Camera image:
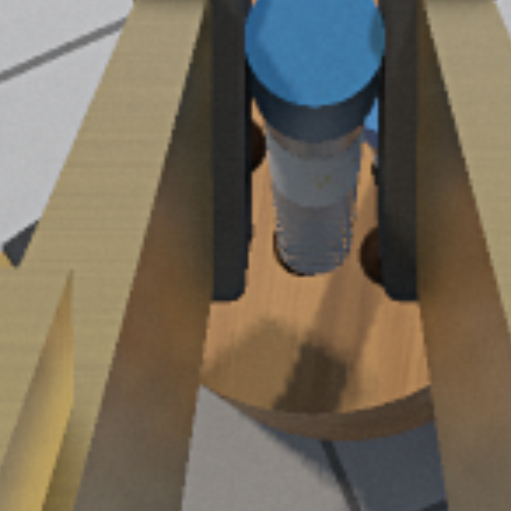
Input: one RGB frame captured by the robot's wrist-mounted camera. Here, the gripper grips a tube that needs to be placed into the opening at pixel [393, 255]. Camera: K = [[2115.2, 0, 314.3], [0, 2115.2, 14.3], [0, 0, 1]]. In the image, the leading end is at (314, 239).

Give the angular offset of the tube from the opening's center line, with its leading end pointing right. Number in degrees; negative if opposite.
-5

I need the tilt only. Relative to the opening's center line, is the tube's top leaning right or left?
right

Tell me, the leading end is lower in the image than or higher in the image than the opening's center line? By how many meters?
lower, 0.0120 m

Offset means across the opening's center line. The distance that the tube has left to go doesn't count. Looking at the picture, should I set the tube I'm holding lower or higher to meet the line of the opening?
higher

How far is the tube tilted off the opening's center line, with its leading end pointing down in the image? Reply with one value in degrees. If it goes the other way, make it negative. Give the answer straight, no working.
0

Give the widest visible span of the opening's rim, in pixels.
68 px

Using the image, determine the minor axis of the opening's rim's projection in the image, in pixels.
67 px

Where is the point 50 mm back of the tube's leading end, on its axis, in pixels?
(314, 154)

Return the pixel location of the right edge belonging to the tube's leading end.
(348, 239)

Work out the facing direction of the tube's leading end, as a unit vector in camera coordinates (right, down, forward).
[0.00, 0.26, 0.96]

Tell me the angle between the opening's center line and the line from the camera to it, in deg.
10°

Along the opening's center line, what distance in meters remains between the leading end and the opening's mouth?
Hard to tell from nearly end-on: probably 0.0830 to 0.1170 m. A look from the side would settle it.

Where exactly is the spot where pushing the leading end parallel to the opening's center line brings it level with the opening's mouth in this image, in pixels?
(367, 331)

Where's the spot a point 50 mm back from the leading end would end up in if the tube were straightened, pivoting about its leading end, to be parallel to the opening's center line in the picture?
(265, 153)

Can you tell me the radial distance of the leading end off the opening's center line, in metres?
0.0127 m
